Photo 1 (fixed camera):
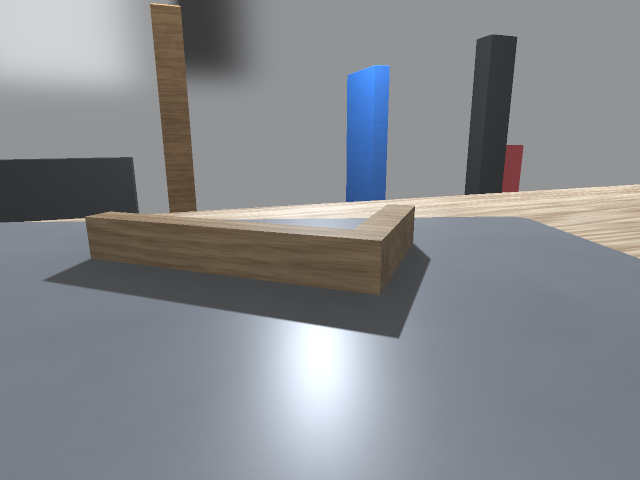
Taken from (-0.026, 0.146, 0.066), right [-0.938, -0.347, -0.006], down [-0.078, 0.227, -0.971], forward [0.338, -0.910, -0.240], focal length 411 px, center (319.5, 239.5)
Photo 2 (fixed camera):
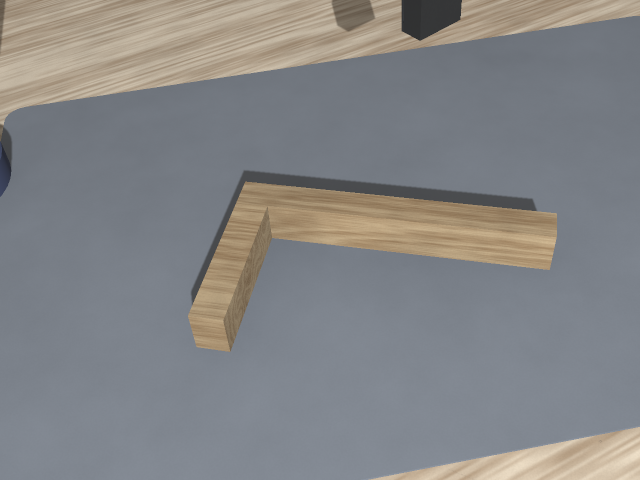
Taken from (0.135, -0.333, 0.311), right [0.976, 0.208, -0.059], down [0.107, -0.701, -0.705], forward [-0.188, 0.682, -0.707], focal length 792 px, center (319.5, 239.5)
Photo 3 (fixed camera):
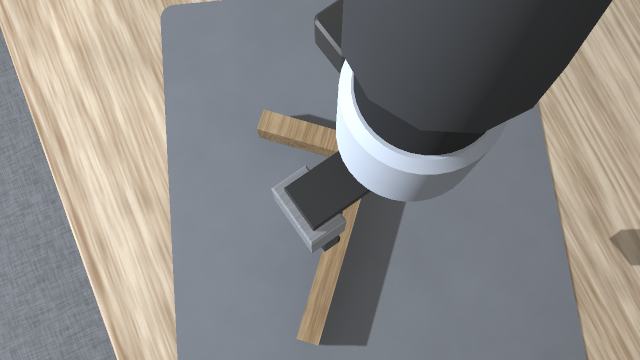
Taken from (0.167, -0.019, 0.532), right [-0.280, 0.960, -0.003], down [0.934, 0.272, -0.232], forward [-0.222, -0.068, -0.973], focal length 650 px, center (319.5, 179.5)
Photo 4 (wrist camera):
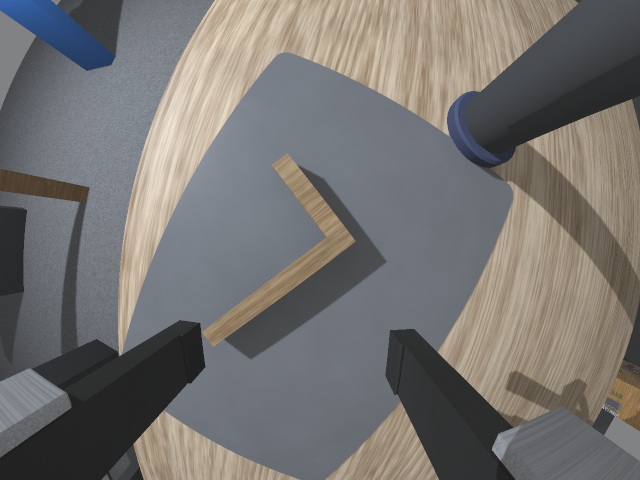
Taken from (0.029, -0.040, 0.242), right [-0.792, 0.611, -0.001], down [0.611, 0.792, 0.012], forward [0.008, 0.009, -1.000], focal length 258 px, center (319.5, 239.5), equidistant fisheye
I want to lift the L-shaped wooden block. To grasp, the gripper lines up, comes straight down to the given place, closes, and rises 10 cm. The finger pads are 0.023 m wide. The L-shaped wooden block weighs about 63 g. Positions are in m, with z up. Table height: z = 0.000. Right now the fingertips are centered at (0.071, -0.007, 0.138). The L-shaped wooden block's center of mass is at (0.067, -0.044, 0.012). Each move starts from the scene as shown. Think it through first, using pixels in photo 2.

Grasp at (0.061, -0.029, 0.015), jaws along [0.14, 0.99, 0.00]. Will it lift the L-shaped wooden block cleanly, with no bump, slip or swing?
Open fingertips: (309, 270) and (361, 167)
Their height above the table: 0.015 m
Way in: clear.
The fingers overlap it by 0.009 m from their tips.
Width at the pads: 0.020 m
Once gripped, the pads press on it head-on.
Weight: about 63 g
Center of mass: (342, 239), 0.017 m horizontally from the middle of where it's gripped
The pads can hold that.
Answer: Yes

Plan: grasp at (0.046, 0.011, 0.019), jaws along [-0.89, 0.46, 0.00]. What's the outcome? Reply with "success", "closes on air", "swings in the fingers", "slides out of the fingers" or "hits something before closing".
Open fingertips: (269, 134) and (382, 189)
Their height above the table: 0.019 m
Way in: a finger hits the L-shaped wooden block at (372, 194).
Answer: hits something before closing

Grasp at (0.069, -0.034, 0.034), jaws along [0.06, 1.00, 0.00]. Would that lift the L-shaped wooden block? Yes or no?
Open fingertips: (326, 254) and (366, 146)
Their height above the table: 0.034 m
Way in: clear.
Between the pads: nothing. They close 0.010 m short of it.
Answer: No

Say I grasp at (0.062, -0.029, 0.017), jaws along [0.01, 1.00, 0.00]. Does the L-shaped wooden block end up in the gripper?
Open fingertips: (320, 271) and (352, 164)
Their height above the table: 0.017 m
Way in: clear.
The fingers overlap it by 0.008 m from their tips.
Width at the pads: 0.017 m
Once gripped, the pads press on it head-on.
Weight: about 63 g
Center of mass: (342, 239), 0.016 m horizontally from the middle of where it's gripped
The pads can hold that.
Answer: Yes

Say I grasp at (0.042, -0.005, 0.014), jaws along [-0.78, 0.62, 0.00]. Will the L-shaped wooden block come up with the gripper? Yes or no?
Open fingertips: (267, 151) and (361, 223)
Their height above the table: 0.014 m
Way in: a finger hits the L-shaped wooden block at (378, 200).
Answer: No
